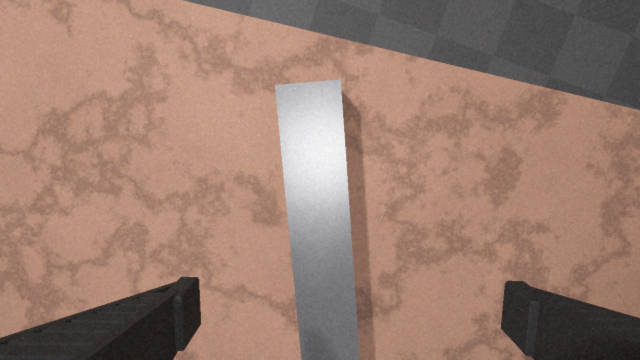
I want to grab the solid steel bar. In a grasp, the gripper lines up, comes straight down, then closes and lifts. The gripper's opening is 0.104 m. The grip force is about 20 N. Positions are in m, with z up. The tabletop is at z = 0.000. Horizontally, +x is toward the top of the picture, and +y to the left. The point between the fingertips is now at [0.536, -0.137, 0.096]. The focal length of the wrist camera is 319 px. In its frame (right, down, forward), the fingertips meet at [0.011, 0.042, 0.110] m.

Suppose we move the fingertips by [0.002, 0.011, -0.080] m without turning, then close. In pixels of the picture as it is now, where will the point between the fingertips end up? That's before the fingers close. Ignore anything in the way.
[321, 229]

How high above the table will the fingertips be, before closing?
0.016 m

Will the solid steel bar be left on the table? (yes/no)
no
